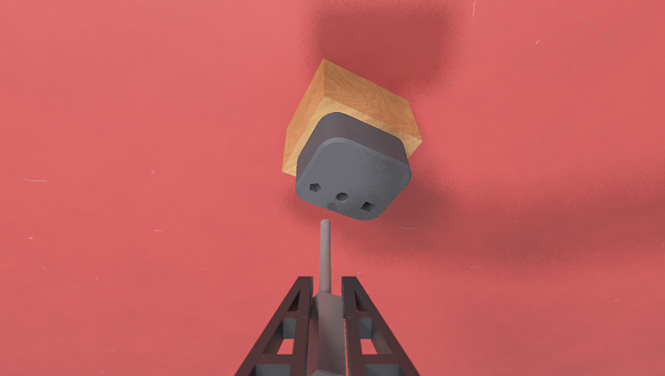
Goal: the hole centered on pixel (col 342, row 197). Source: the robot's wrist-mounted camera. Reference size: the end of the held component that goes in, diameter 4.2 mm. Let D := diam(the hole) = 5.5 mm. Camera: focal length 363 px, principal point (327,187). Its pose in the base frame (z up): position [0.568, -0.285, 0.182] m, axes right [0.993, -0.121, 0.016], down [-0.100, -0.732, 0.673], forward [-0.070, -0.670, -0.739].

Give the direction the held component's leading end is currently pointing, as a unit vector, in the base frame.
[0.01, -0.05, -1.00]
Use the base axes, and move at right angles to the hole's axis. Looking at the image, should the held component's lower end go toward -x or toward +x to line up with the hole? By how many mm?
+x, 7 mm
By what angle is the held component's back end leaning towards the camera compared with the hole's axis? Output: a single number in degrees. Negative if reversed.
2.7
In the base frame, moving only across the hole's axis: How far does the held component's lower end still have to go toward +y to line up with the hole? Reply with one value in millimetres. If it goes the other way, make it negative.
-6
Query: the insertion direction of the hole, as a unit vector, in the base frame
[0.00, 0.00, -1.00]
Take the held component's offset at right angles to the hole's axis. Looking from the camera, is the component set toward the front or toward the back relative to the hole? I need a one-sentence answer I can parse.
It is set toward the front.
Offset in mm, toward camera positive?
6 mm
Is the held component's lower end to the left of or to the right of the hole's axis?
left
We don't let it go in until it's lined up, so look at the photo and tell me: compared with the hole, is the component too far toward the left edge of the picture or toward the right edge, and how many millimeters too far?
Toward the left edge, 8 mm
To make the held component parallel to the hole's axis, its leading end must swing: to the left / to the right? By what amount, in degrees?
left, 0.8 deg
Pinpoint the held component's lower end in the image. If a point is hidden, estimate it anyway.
(325,222)
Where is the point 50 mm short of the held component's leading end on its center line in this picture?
(324,339)
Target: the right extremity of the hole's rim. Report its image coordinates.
(348,197)
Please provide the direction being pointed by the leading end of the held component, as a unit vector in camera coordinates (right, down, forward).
[0.00, -0.64, 0.77]
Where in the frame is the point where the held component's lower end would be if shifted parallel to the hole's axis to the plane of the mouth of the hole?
(325,189)
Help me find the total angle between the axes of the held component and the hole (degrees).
2.8 deg
